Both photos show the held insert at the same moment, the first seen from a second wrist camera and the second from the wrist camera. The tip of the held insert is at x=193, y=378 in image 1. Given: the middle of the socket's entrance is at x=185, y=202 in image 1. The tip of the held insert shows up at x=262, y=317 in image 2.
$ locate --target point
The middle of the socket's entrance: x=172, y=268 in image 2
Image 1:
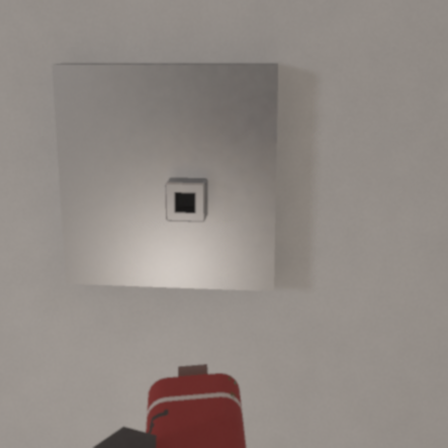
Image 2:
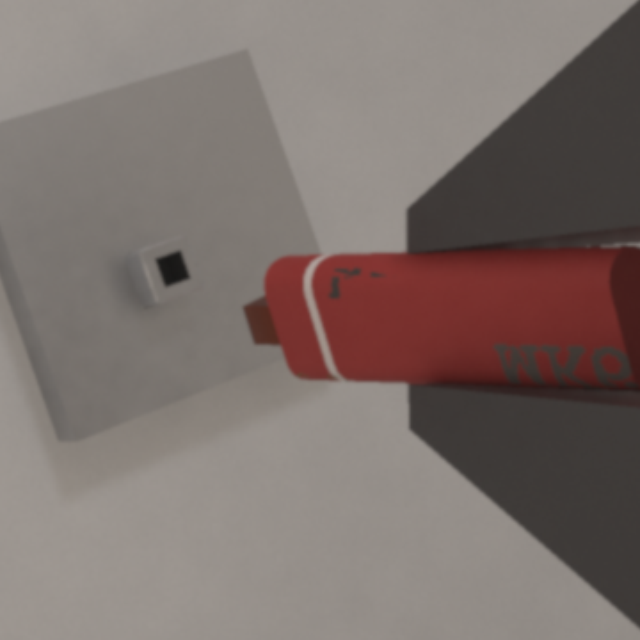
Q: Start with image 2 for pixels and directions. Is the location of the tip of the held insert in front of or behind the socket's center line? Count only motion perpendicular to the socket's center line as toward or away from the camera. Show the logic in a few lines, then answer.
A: Image 2: tip at x=262, y=317, socket at x=172, y=268
Image 1: tip at x=193, y=378, socket at x=185, y=202
Let g be the gap along the axis, d the offset away from image 2's camera, and s the offset downward in image 2
s ≈ 9.8 mm
In image 2 it looks 8.1 mm out along the axis: 0.49 g + 0.87 d - 0.05 s = 8.1
In image 1 it looks 24.9 mm out along the axis: 0.31 g - 0.87 d - 0.39 s = 24.9
Solving: g = 46.6 mm, d = -16.4 mm
So: In front
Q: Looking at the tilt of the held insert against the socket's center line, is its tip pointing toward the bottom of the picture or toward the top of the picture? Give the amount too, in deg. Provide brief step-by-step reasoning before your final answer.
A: Tip at x=262, y=317
30 mm back along its center line: x=482, y=318
If it were straight, that would be at x=445, y=281
The difference has a component of 46.2 px toward the bottom of the picture
At about 10.94 px/mm, that's 46.2 / 10.94 = 4.2 mm
Its tail end leans asin(4.2 / 30) = 8° that way, so its tip points toward the top of the picture
So: 8° up
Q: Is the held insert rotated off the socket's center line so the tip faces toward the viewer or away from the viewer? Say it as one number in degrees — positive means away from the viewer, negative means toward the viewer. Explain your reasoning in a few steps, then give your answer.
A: If it were straight, the held insert would be seen about 33° from end-on
It's seen about 40° from end-on
Its tail end leans 40 - 33 = 7° away from the viewer, so its tip points toward the viewer
So: -7
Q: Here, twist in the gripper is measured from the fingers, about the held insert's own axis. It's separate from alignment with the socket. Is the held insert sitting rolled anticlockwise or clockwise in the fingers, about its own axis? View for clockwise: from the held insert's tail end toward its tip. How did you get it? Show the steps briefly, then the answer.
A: Across its tip, its midline runs from x=256, y=298 to x=268, y=336
Square in the fingers, that would run from x=262, y=297 to x=262, y=338
So it's rolled about 21° anticlockwise
So: Anticlockwise
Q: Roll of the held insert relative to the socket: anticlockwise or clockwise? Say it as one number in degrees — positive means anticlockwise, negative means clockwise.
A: 3
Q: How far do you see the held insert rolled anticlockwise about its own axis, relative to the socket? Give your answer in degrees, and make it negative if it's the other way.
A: 3
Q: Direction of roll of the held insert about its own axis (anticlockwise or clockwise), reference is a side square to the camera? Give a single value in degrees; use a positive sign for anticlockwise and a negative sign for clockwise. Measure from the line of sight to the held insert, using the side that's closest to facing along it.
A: 22
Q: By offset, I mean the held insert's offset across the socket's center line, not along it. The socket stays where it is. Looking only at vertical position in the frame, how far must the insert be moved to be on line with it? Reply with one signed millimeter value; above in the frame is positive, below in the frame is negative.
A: +9.8 mm
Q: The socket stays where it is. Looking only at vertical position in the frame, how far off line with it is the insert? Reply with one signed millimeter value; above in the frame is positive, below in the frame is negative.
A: -9.8 mm
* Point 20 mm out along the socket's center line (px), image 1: x=170, y=228
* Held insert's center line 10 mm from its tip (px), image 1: x=194, y=409
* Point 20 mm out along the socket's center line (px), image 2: x=236, y=247
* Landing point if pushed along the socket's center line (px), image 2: x=100, y=349
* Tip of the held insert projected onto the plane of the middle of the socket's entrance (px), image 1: x=220, y=271
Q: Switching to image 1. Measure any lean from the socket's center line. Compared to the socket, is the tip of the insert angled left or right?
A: Left.
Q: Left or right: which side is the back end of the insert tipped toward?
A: Right
